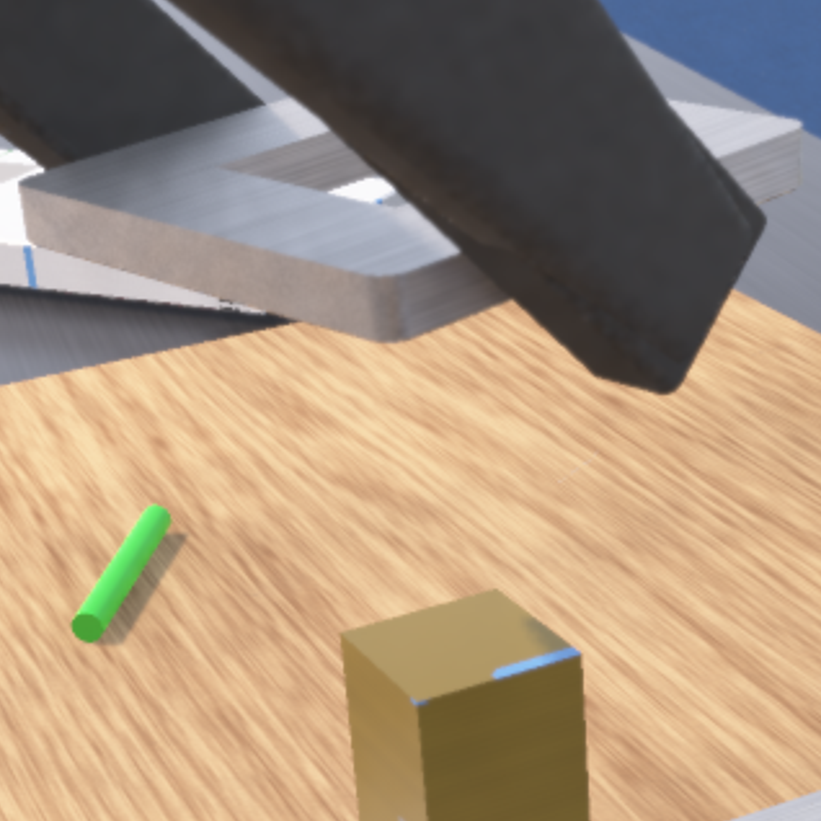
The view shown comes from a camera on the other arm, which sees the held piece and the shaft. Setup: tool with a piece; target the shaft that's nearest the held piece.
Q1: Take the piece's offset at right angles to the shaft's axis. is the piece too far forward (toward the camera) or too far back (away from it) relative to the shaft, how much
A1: too far back, 0.7 mm
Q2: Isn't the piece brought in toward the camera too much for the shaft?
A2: No
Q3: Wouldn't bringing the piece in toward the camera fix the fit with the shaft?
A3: Yes
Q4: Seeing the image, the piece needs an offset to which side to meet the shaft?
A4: The right
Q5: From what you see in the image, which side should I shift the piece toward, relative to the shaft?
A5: The right
